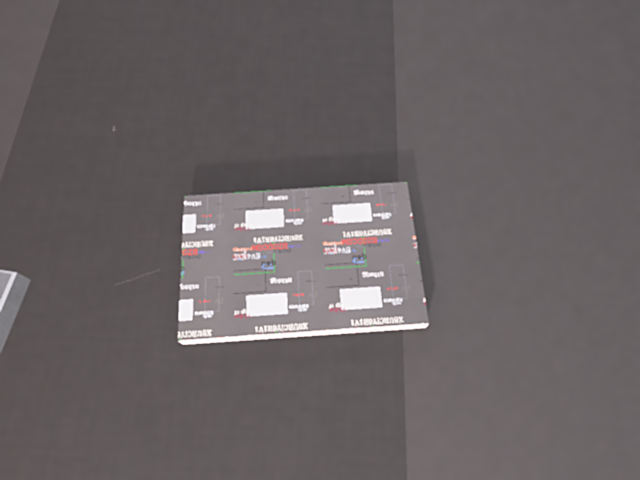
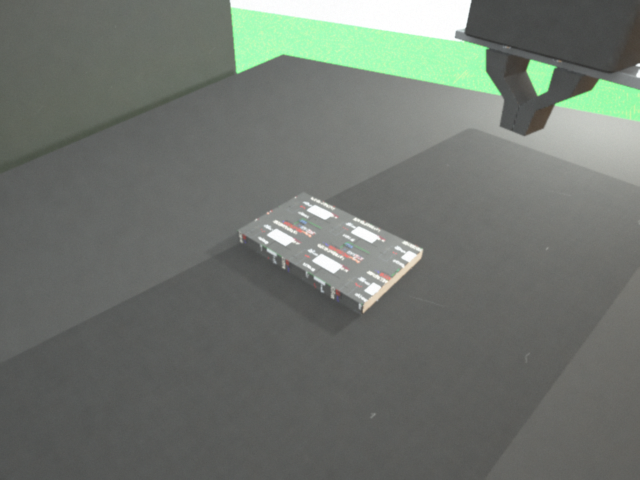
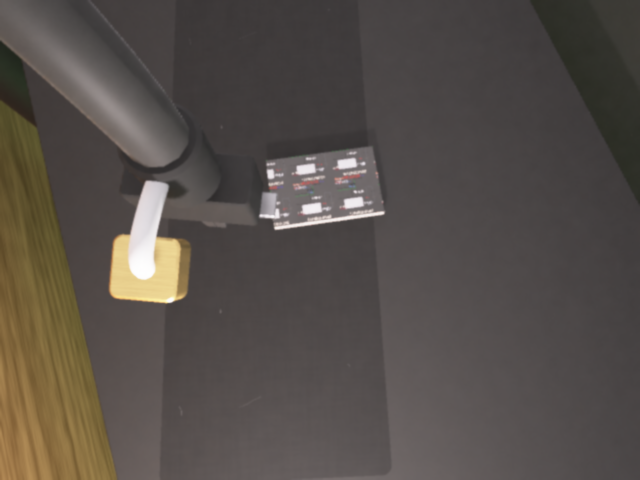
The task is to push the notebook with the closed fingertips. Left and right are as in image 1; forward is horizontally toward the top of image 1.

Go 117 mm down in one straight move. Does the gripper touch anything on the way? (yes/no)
no
